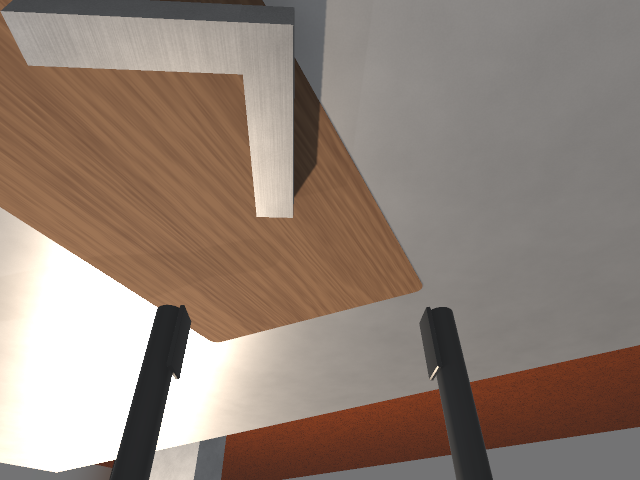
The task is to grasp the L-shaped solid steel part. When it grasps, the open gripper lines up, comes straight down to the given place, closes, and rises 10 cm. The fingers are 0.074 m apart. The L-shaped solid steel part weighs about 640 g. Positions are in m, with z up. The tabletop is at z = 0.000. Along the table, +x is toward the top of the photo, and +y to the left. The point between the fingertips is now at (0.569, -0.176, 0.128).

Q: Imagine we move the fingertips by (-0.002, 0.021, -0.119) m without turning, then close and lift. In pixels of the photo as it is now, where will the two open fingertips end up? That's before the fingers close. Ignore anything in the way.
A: (192, 105) and (340, 108)

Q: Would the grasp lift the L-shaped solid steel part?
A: Yes

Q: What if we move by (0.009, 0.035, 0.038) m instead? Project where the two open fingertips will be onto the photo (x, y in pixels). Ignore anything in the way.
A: (3, 436) and (313, 436)

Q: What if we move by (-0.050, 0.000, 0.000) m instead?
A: (218, 375) and (399, 375)
